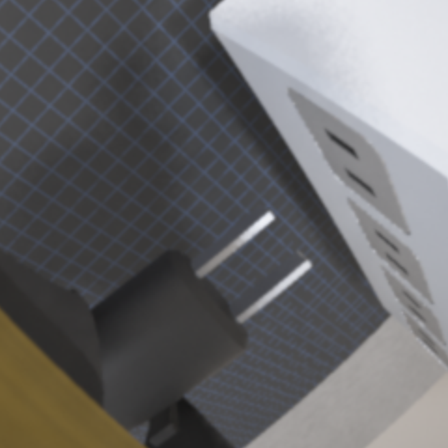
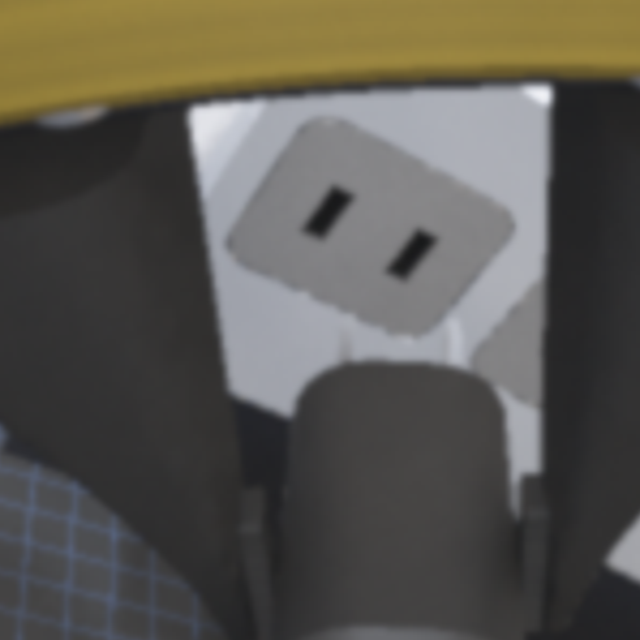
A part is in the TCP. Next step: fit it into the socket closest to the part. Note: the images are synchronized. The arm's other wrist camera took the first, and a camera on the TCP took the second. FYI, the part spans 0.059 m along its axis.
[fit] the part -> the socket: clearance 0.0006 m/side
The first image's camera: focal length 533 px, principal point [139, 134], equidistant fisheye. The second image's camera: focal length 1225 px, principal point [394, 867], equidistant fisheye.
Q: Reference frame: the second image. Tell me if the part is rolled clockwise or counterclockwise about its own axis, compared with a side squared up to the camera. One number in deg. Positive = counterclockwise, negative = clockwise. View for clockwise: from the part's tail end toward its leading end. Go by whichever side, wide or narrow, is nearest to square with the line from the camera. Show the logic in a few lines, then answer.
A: Across its leading end, its midline runs from [340, 333] to [457, 338]
Square to the camera, that would run from [340, 335] to [457, 336]
So it's rolled about 3° clockwise
Answer: -3
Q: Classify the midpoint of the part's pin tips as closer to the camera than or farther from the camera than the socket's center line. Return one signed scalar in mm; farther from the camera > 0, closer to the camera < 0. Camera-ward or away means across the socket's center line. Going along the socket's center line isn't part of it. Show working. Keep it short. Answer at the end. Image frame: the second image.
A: The second image: leading end at [399, 335], socket at [370, 234]
The first image: leading end at [287, 234], socket at [351, 163]
Let g be the gap along the axis, d the offset away from the second image's camera, and s the offset to the right in the second image
s ≈ 2.8 mm
In the second image it looks 12.8 mm out along the axis: 0.51 g + 0.86 d - 0.01 s = 12.8
In the first image it looks 17.9 mm out along the axis: 0.97 g + 0.22 d + 0.07 s = 17.9
Solving: g = 17.2 mm, d = 4.7 mm
Answer: 4.7
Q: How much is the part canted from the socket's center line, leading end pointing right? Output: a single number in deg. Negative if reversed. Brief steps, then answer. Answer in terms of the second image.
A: Leading end at [399, 335]
30 mm back along its center line: [397, 501]
If it were straight, that would be at [411, 500]
The difference has a component of 13.4 px left
At about 9.58 px/mm, that's 13.4 / 9.58 = 1.4 mm
Its tail end leans asin(1.4 / 30) = 3° that way, so its leading end points right
Answer: 3
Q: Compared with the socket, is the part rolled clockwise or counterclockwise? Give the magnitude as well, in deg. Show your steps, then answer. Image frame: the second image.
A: Across its leading end, its midline runs from [340, 333] to [457, 338]
Matched to the socket, that would run from [349, 310] to [447, 360]
So it's rolled about 30° counterclockwise
Answer: Counterclockwise, 30°
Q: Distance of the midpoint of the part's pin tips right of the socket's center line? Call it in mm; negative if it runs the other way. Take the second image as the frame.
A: 2.8
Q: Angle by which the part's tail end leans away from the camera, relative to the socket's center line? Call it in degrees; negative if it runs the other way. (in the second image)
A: 0
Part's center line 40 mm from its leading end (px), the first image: [124, 360]
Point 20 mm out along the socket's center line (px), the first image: [272, 239]
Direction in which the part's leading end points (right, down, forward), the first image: [0.77, -0.64, -0.02]
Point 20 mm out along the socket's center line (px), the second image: [374, 319]
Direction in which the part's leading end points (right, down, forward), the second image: [0.01, -0.87, 0.49]
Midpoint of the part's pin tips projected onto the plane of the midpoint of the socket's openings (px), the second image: [393, 262]
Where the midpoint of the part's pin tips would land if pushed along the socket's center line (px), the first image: [350, 172]
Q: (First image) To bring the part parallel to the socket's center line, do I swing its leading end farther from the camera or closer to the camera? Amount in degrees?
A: Closer, 1°
